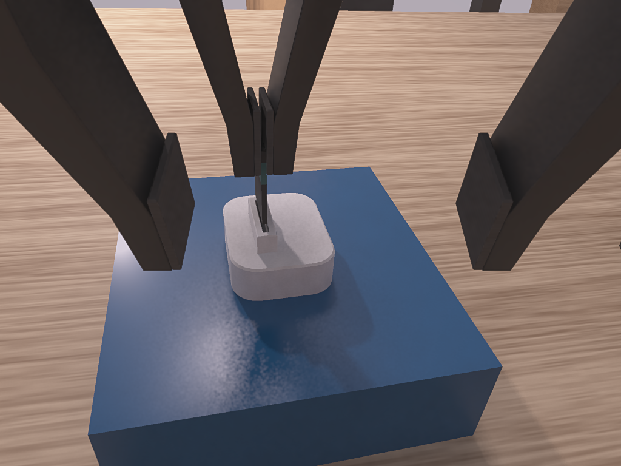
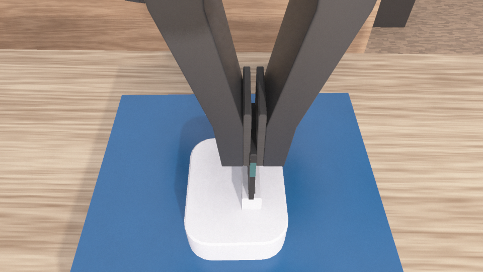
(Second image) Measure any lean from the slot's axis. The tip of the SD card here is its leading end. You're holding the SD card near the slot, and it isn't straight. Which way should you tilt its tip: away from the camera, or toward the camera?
toward

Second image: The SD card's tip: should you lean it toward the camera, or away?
toward

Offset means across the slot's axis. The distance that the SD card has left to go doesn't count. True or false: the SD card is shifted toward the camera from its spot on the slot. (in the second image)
True
